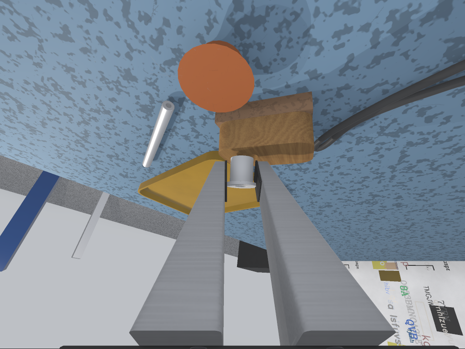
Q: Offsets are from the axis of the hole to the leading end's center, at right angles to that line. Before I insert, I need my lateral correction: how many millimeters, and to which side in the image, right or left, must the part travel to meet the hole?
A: 3.5 mm, right

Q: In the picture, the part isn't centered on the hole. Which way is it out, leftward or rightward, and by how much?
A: Leftward, 3.5 mm
